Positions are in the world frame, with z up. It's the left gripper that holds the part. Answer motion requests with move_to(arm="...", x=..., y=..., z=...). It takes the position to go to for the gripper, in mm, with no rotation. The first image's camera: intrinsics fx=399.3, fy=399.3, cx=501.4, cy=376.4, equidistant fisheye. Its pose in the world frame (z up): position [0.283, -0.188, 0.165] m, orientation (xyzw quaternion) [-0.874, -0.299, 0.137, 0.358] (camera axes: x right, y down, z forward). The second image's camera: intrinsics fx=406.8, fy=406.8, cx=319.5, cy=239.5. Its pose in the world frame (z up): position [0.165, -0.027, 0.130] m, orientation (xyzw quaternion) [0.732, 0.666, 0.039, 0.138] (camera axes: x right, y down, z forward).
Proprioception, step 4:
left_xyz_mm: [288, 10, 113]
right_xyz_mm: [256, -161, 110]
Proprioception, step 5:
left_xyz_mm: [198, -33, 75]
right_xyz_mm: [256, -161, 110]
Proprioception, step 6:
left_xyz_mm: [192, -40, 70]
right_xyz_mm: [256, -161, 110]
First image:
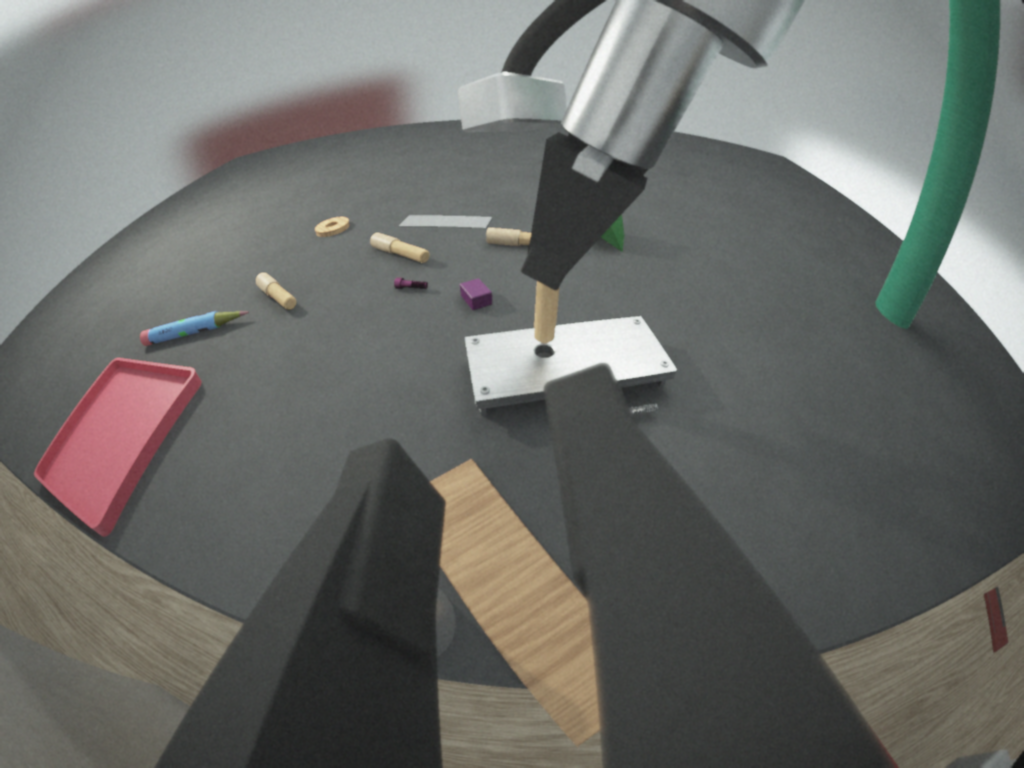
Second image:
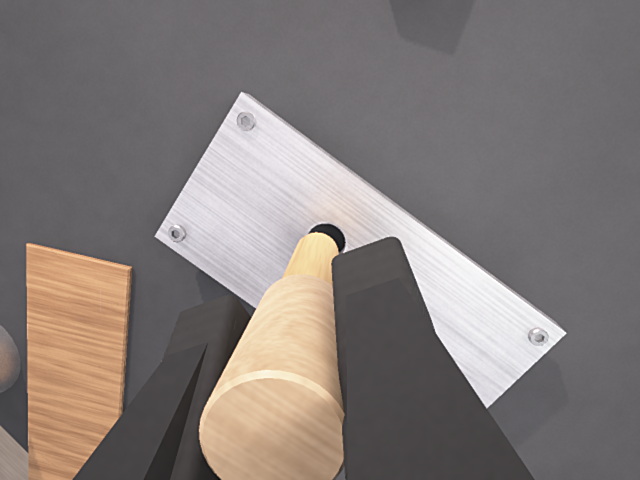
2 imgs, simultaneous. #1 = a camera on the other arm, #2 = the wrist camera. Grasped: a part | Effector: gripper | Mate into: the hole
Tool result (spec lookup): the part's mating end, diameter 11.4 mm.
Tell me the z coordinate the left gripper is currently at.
70 mm

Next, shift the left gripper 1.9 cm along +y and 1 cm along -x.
move_to(arm="left", x=182, y=-21, z=70)
